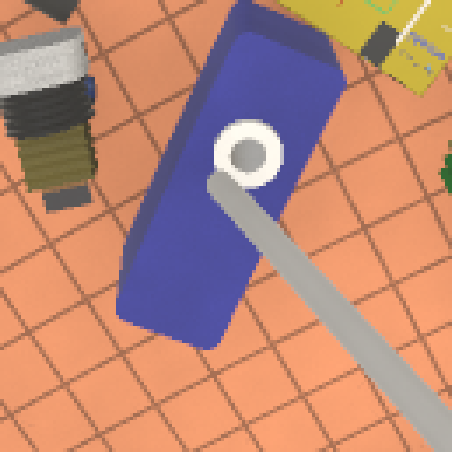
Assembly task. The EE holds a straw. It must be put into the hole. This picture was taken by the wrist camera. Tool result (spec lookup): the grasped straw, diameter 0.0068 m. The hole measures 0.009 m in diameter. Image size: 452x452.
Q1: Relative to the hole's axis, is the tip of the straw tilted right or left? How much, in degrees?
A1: Left, 17°
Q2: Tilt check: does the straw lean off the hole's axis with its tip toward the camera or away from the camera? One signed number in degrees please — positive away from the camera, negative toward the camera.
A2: -4
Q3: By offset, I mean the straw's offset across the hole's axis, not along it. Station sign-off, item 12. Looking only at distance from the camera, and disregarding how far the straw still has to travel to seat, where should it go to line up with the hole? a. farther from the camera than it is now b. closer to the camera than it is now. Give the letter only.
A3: b
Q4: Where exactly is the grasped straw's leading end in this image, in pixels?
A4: x=219, y=183
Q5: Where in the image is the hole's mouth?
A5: x=248, y=155
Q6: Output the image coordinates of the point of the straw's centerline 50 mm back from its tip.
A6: x=292, y=264
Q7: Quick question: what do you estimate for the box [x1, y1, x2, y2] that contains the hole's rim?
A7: [230, 138, 266, 172]
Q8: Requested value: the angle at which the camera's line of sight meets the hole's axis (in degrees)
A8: 18°
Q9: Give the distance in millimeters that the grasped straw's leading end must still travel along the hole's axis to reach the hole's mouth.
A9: Unclear at this size: about 0 to 29 mm. A closer look would help.
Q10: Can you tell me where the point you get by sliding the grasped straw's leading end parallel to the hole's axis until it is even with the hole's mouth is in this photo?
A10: x=219, y=177
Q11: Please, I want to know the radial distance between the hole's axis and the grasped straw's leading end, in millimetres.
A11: 9 mm
